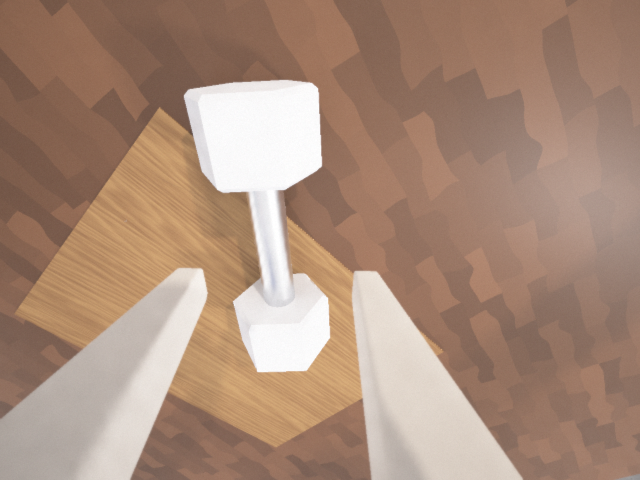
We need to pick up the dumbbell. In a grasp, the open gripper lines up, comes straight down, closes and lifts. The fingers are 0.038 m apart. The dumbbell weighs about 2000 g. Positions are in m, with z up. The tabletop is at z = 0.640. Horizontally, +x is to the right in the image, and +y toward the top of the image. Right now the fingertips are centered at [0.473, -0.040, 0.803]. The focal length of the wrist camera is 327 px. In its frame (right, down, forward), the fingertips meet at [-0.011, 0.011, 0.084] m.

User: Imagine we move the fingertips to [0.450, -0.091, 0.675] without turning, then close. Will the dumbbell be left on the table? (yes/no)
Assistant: yes

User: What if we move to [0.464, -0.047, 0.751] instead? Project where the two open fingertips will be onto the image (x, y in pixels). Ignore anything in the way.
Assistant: [224, 215] and [318, 217]

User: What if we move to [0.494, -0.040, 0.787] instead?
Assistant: [291, 249] and [418, 251]

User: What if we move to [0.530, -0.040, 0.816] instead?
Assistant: [446, 321] and [618, 324]

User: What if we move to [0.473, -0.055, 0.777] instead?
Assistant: [235, 270] and [344, 272]

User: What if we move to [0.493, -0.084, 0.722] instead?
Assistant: [302, 254] and [372, 255]

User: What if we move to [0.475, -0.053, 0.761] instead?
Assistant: [249, 242] and [347, 244]

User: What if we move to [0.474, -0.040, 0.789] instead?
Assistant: [221, 253] and [350, 255]

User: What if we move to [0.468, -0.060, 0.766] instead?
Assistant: [231, 264] and [330, 266]
